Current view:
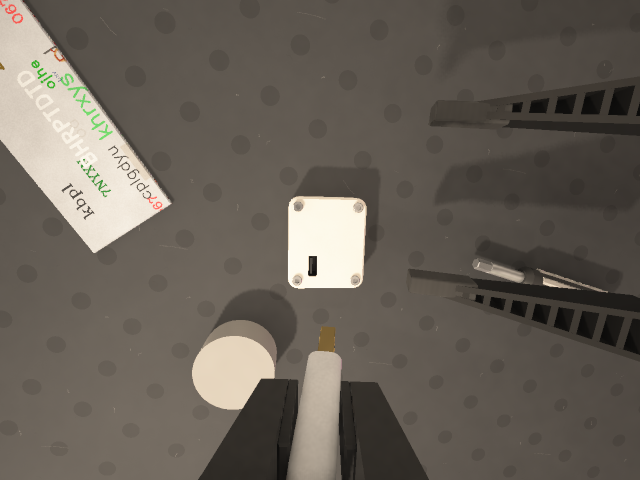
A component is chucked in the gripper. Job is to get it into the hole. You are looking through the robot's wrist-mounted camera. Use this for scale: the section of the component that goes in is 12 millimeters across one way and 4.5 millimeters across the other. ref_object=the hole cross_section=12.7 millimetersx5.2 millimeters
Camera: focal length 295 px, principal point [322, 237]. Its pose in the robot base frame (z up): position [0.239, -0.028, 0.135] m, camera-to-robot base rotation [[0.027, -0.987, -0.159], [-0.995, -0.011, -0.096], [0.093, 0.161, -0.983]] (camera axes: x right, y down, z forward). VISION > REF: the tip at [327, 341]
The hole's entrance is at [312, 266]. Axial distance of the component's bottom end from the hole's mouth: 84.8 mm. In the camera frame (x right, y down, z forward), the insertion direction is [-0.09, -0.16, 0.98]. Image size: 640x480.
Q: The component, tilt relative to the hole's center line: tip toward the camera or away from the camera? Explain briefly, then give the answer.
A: Tip at [327, 341]
30 mm back along its center line: [317, 433]
If it were straight, that would be at [342, 410]
The difference has a component of 19.9 px away from the camera
At about 3.91 px/mm, that's 19.9 / 3.91 = 5.1 mm
Its tail end leans asin(5.1 / 30) = 10° that way, so its tip points toward the camera
Answer: toward
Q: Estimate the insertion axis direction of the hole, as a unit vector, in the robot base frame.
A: [0.00, 0.00, -1.00]
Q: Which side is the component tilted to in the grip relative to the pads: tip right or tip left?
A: right
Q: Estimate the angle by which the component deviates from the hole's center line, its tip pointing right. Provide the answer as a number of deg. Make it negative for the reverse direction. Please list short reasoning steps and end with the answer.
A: Tip at [327, 341]
30 mm back along its center line: [317, 433]
If it were straight, that would be at [342, 410]
The difference has a component of 30.3 px left
At about 4.49 px/mm, that's 30.3 / 4.49 = 6.7 mm
Its tail end leans asin(6.7 / 30) = 13° that way, so its tip points right
Answer: 13
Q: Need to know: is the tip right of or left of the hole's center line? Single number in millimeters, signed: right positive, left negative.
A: -0.8
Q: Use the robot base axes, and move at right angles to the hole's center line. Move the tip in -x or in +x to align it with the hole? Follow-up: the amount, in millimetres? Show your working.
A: Move right ≈ 0.8 mm, along [0.23, -0.97, 0.00]
Move away from the camera ≈ -2.4 mm, along [-0.97, -0.23, 0.00]
x: 0.8 × 0.23 + -2.4 × -0.97 = 2.5 mm
Answer: +x, 2.5 mm
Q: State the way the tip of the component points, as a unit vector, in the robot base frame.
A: [0.22, -0.18, -0.96]
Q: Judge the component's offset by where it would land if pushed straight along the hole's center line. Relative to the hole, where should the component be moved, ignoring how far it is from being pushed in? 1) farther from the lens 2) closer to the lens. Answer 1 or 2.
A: 2
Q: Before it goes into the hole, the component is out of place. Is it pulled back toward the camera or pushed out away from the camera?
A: Pushed out
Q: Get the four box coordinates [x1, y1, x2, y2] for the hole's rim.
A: [308, 255, 317, 276]
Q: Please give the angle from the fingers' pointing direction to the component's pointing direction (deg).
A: 11°
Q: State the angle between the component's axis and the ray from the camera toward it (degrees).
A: 41°
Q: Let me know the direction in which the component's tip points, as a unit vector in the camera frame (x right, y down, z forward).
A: [0.09, -0.37, 0.93]
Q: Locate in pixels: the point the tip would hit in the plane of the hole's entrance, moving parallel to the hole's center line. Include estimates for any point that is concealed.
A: [312, 270]
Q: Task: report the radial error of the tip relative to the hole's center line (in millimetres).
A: 2.5 mm
